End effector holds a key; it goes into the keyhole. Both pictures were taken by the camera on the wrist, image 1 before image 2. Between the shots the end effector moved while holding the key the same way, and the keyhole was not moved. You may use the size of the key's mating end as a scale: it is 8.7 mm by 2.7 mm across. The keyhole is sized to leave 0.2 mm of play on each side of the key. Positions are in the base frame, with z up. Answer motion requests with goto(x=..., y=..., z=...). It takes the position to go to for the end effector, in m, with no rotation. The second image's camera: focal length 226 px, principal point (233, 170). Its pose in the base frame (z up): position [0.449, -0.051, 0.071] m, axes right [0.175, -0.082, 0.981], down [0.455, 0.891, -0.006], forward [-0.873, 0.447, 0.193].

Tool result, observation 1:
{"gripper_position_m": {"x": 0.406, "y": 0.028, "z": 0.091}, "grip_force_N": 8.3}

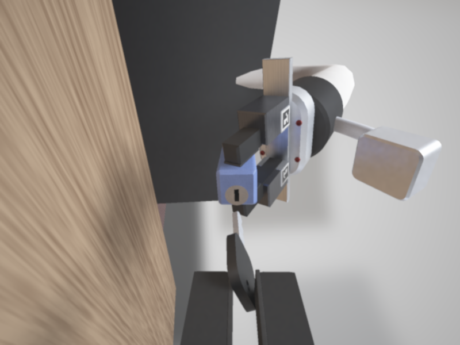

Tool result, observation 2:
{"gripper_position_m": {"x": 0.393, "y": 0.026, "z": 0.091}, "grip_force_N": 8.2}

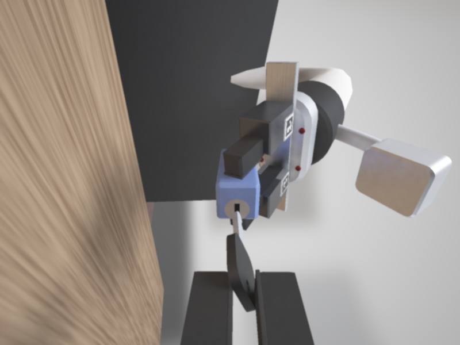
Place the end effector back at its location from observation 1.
goto(x=0.406, y=0.028, z=0.091)
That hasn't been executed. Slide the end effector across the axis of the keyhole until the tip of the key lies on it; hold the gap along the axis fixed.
goto(x=0.393, y=0.030, z=0.091)
